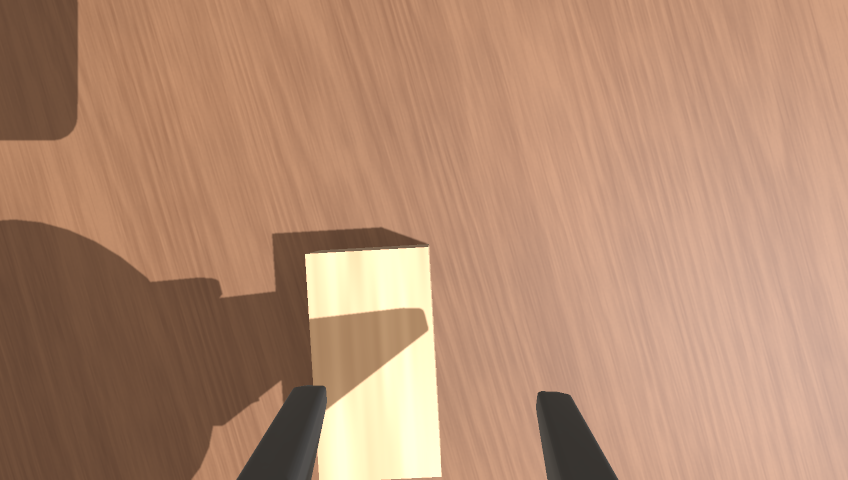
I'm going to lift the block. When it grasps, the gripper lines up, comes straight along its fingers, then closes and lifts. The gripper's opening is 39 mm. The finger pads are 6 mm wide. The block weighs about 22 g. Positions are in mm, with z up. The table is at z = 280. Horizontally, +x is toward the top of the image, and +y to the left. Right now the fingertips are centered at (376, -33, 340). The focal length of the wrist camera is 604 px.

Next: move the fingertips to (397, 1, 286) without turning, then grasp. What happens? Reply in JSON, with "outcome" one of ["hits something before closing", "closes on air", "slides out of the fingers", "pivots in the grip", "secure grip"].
{"outcome": "hits something before closing"}

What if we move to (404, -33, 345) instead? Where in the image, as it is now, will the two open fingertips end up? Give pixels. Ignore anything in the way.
(320, 244) and (542, 249)

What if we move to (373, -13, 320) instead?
(253, 379) and (431, 384)

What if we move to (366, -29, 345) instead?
(298, 459) and (518, 465)
